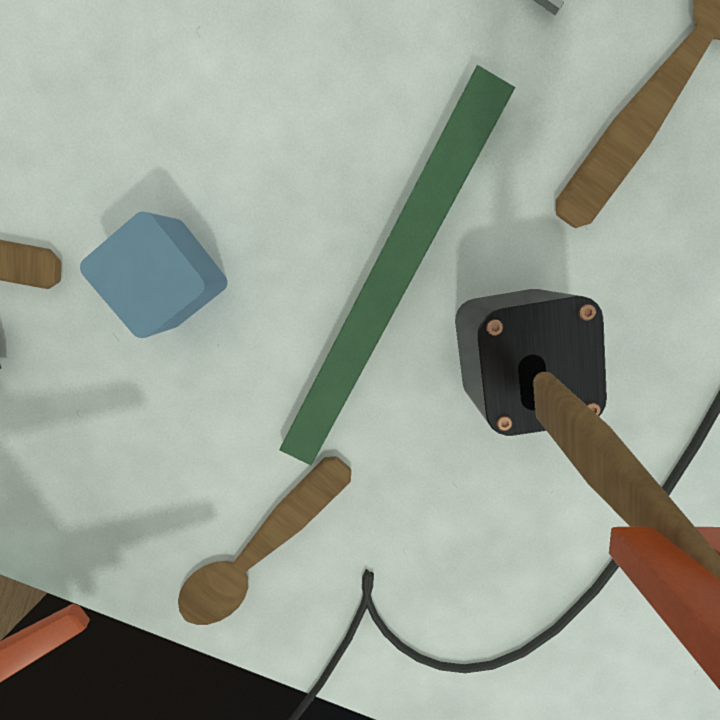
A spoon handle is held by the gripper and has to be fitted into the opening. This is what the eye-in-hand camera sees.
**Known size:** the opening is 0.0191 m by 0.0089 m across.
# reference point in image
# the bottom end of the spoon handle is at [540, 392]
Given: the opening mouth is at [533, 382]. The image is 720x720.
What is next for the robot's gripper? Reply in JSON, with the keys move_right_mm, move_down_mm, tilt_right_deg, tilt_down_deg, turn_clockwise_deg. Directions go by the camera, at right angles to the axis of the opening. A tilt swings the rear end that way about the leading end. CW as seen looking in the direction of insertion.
{"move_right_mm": 2.1, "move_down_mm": 0.3, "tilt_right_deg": 2, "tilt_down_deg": -5, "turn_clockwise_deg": 1}
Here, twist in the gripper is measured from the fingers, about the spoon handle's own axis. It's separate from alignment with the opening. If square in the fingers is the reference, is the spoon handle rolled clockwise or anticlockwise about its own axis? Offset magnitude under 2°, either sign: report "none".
anticlockwise
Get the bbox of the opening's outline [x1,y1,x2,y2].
[518, 354, 548, 410]
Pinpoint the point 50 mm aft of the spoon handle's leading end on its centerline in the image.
[634, 494]
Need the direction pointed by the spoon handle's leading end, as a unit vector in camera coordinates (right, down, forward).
[0.06, -0.31, 0.95]
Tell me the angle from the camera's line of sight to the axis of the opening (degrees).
26°
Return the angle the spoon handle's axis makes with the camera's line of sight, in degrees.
29°
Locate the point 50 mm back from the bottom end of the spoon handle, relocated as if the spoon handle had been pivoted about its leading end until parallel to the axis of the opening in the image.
[647, 474]
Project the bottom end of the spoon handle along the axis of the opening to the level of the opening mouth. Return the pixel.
[526, 381]
